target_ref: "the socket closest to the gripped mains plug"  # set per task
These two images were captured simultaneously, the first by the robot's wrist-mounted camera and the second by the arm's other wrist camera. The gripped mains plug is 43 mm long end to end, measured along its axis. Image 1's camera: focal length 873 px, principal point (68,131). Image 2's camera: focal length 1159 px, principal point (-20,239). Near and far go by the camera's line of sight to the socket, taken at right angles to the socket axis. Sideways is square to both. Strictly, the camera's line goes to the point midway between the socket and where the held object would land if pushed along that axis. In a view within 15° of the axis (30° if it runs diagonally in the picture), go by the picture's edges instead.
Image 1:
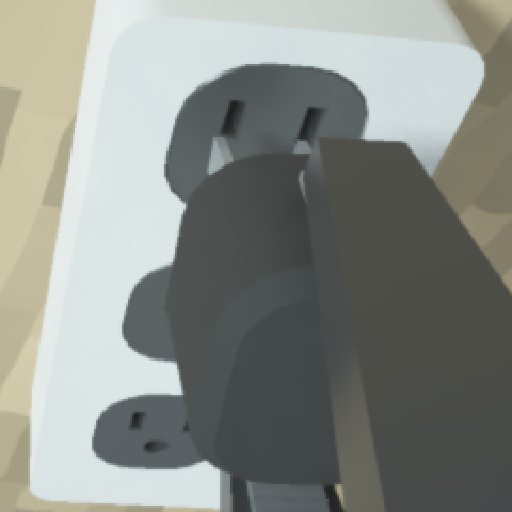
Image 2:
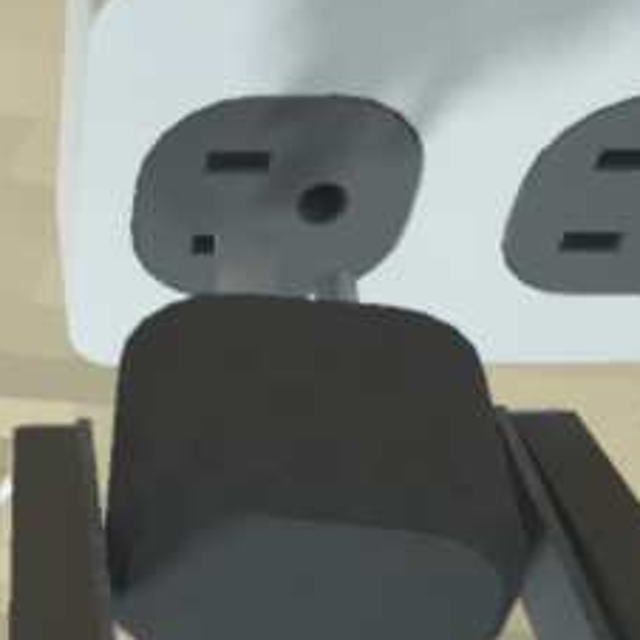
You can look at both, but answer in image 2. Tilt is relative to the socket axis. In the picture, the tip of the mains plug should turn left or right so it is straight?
left
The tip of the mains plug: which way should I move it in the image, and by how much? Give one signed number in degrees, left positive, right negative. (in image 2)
9°
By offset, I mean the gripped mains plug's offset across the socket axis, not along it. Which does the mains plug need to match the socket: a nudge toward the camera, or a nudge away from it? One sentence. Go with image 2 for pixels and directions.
It needs a nudge toward the camera.
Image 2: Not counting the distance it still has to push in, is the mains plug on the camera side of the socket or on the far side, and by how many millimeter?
On the far side, 3.6 mm.
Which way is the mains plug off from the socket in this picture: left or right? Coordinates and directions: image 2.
left
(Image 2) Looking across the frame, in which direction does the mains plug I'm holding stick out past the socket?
To the left.
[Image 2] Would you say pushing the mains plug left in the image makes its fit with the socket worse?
Yes
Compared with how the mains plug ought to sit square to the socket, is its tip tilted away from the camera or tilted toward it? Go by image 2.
Away from the camera
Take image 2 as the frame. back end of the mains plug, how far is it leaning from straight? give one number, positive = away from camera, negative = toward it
-4°
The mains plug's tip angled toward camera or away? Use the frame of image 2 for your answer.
away
